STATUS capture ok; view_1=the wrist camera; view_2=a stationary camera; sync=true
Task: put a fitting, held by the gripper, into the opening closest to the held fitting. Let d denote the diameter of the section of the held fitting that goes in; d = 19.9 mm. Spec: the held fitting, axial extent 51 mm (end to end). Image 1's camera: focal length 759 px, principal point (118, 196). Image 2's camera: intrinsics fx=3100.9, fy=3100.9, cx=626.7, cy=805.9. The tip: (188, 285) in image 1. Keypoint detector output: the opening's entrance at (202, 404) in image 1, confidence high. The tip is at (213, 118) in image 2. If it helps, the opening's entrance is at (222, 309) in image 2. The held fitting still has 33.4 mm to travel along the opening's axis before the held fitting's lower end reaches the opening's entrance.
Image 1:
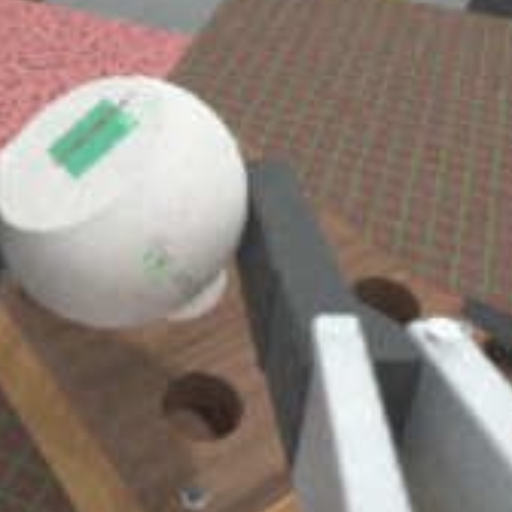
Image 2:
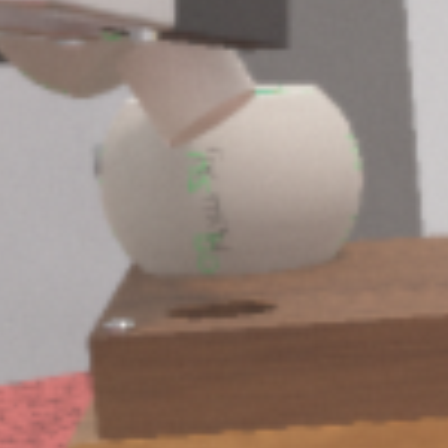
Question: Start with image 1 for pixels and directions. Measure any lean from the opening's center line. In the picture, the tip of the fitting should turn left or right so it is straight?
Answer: left
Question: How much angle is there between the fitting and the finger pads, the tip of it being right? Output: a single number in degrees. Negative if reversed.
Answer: 29
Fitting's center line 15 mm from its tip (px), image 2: (167, 49)
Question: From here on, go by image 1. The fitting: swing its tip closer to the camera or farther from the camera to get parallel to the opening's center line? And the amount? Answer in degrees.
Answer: Closer, 13°
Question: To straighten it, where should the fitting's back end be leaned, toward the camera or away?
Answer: It should be leaned away from the camera.
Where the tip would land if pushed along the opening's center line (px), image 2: (230, 300)
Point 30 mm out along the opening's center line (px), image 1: (215, 329)
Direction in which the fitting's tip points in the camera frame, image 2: [0.54, 0.84, 0.09]
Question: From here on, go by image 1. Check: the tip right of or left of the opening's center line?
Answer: Left
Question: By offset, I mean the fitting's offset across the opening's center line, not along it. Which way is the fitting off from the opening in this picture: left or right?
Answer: left
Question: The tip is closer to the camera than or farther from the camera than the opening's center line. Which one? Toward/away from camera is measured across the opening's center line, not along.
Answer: Farther
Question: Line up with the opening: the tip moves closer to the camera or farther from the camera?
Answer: Closer
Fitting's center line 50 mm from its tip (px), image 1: (77, 150)
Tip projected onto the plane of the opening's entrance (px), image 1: (177, 370)
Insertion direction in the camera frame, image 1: [-0.03, 0.76, 0.65]
